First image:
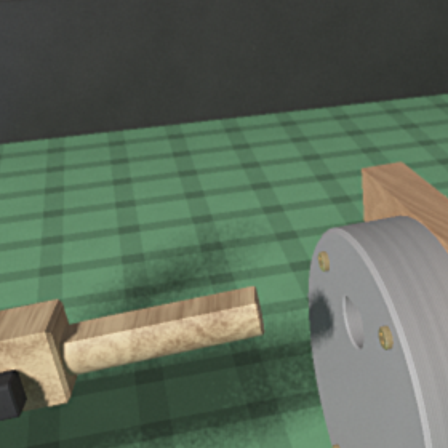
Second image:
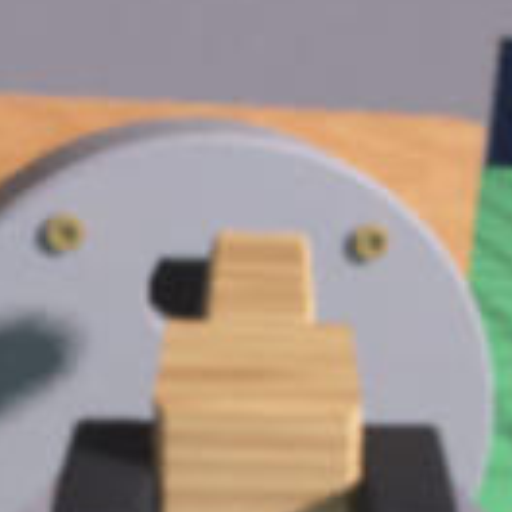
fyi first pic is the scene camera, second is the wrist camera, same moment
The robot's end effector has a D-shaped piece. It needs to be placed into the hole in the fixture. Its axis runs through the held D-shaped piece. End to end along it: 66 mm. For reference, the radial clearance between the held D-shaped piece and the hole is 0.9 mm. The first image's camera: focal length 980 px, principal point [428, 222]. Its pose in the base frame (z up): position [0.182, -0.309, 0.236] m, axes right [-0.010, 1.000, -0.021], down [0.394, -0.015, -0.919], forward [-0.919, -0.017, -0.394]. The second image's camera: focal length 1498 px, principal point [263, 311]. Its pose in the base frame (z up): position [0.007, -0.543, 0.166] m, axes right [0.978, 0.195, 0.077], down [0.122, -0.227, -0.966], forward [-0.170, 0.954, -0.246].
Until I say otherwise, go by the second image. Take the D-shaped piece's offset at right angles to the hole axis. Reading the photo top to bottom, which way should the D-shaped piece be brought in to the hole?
Toward the bottom

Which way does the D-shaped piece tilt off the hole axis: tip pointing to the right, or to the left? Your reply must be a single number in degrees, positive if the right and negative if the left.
13.2

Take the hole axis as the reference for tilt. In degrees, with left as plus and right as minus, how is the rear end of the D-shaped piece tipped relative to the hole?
+13.2°
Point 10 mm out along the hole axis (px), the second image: [210, 308]
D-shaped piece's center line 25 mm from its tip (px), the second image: [258, 327]
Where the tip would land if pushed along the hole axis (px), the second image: [222, 221]

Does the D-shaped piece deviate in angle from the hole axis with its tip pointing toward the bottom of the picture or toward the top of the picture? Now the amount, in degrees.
Up, 5.5°

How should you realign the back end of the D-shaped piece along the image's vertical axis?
Tilt it up
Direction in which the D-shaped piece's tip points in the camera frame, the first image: [0.97, -0.20, 0.12]
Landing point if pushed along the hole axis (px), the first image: [354, 287]
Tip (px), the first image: [259, 308]
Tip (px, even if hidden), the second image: [259, 258]
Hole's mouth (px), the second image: [197, 290]
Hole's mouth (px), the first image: [352, 320]
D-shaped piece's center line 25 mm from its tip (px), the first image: [155, 329]
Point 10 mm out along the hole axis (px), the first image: [315, 328]
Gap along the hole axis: 24.6 mm

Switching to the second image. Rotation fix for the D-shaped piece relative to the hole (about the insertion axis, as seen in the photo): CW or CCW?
CW

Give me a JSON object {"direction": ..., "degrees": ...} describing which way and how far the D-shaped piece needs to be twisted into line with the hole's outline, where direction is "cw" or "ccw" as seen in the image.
{"direction": "cw", "degrees": 4.2}

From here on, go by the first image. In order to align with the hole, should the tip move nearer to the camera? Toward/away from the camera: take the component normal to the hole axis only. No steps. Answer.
No

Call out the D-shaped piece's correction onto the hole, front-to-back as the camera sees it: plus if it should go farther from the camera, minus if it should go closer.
+7.8 mm
